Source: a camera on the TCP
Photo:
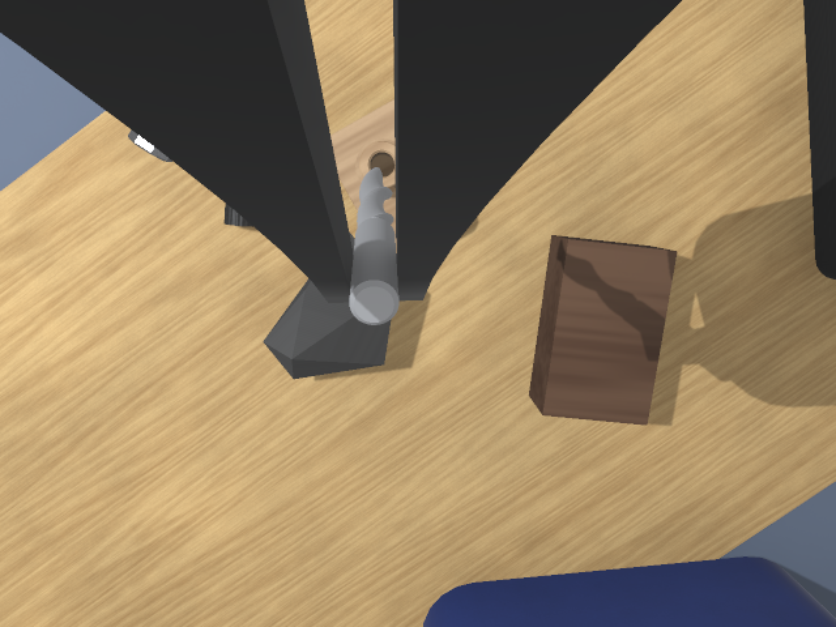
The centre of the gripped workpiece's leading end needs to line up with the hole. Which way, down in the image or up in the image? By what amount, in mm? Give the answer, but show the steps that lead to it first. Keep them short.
Leading end at [375, 182], hole at [382, 164]
Gap along the axis ≈ 76.6 mm
Pushed straight in, it lands at [379, 185]
Its miss has a component of 21.3 px down in the image
Scale that way ≈ 3.01 px/mm
Offset = 21.3 / 3.01 = 7.1 mm
Answer: Up, 7.1 mm
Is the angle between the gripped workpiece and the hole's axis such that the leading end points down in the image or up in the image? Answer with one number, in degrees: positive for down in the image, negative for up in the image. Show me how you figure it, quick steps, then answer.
Leading end at [375, 182]
50 mm back along its center line: [374, 261]
If it were straight, that would be at [370, 177]
The difference has a component of 85.0 px down in the image
At about 6.18 px/mm, that's 85.0 / 6.18 = 13.8 mm
Its tail end leans asin(13.8 / 50) = 16° that way, so its leading end points up in the image
Answer: -16
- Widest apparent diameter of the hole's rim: 25 px
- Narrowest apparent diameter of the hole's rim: 25 px
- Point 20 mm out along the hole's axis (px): [381, 161]
